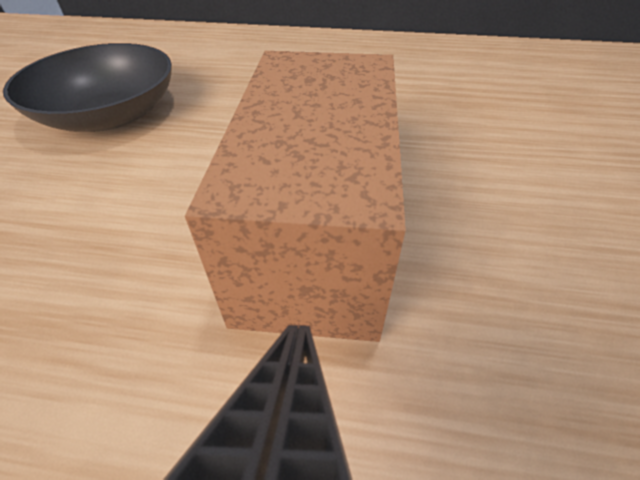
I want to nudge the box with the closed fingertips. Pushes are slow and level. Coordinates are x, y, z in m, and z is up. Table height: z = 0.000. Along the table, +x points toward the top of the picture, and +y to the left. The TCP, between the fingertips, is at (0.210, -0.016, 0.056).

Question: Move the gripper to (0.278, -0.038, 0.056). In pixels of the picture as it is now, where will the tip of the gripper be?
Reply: (352, 196)

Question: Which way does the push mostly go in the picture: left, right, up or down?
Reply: up

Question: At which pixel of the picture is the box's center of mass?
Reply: (316, 181)

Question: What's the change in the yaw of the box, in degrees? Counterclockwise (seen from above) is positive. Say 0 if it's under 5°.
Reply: 11
